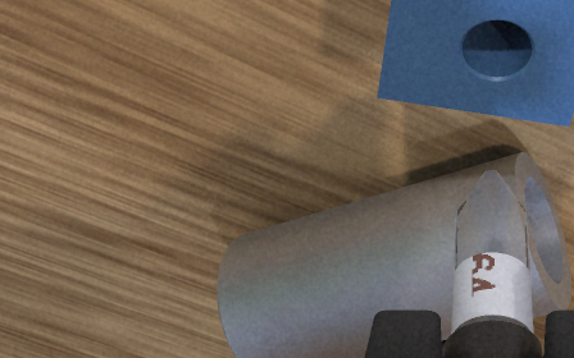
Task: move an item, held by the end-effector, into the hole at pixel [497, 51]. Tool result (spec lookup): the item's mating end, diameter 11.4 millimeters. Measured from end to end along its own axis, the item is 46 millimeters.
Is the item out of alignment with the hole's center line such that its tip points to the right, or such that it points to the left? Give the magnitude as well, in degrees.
left, 0.9°

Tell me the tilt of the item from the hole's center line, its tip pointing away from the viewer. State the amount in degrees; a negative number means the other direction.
1.4

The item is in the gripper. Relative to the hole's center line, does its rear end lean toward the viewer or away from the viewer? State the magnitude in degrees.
toward, 1.4°

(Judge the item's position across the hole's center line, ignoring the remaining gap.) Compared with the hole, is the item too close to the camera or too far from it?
Too far

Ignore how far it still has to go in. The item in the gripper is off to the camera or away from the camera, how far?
Away from the camera, 12 mm.
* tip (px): [491, 176]
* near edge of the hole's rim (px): [497, 22]
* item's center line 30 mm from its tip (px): [492, 318]
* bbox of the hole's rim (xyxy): [462, 22, 532, 78]
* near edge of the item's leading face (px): [491, 169]
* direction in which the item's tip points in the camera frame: [0.00, -0.60, 0.80]
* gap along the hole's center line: 19 mm
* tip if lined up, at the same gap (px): [496, 119]
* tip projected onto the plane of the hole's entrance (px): [492, 105]
